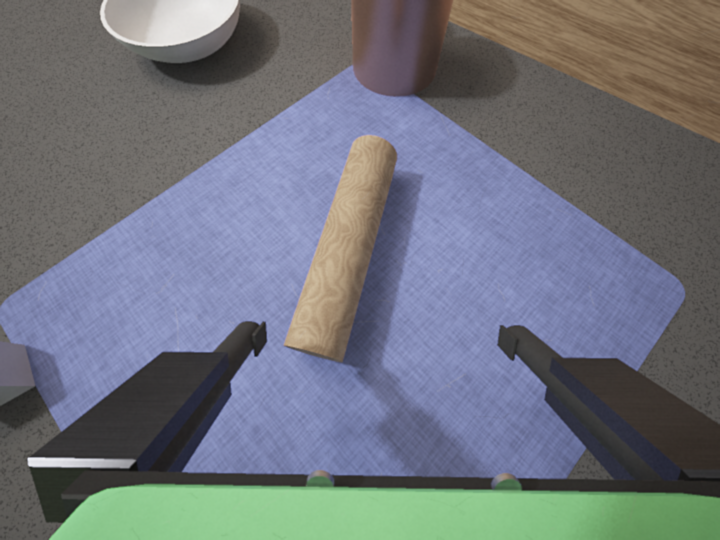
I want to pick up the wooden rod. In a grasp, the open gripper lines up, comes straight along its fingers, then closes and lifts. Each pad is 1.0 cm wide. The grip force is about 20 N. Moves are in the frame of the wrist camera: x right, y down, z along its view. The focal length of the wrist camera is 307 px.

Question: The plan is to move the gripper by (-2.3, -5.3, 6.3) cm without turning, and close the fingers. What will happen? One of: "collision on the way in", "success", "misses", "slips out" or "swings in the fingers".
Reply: success
